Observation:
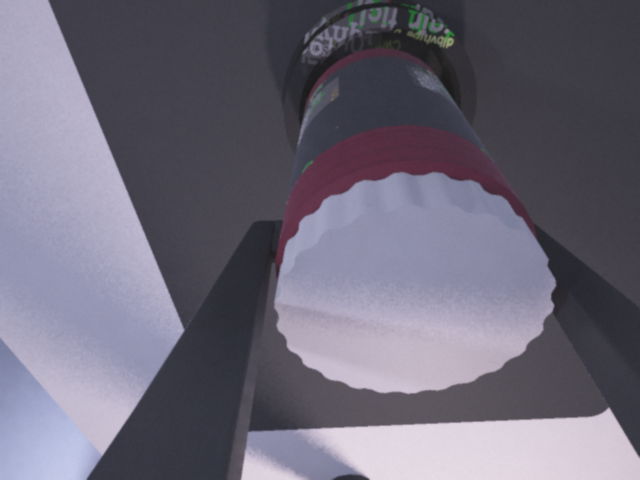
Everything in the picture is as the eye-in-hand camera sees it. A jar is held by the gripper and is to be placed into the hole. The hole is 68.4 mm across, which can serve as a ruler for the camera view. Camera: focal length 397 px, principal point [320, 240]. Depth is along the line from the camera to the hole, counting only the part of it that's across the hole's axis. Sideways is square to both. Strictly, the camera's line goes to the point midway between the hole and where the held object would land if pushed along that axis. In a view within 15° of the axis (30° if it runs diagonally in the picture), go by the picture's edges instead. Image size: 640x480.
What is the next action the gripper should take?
Swing the jar's back end 3° to the right, pivoting on its leading end. Move the jar 2.9 mm to the right. Then guide it straight in.
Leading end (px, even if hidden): [374, 124]
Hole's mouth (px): [379, 117]
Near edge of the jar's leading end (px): [351, 58]
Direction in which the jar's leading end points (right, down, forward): [0.04, -0.61, 0.79]
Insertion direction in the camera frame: [0.00, -0.58, 0.81]
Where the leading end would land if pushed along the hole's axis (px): [373, 122]
